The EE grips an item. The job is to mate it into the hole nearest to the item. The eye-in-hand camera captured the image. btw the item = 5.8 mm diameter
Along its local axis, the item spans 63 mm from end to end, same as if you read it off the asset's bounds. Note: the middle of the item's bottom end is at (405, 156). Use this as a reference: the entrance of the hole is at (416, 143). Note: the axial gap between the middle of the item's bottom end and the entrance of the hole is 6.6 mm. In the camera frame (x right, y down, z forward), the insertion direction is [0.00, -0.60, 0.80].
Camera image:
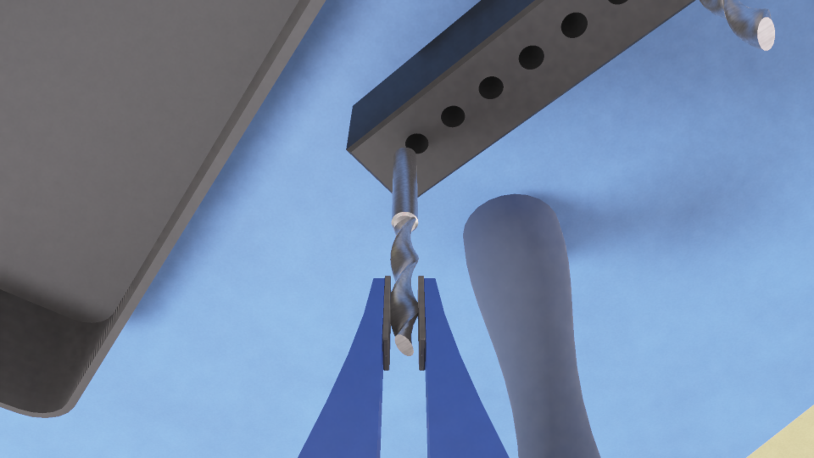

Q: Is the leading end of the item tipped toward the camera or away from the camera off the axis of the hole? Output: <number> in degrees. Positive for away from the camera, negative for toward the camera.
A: 0

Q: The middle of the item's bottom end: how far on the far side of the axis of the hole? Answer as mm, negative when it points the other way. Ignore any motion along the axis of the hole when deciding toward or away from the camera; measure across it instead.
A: 0

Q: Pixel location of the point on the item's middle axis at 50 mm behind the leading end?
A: (404, 292)

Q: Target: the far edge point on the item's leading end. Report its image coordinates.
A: (405, 164)

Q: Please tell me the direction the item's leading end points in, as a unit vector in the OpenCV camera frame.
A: [0.00, -0.60, 0.80]

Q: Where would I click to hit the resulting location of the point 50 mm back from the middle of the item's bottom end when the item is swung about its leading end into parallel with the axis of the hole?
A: (404, 292)

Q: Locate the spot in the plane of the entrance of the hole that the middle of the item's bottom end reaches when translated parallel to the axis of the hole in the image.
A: (405, 143)
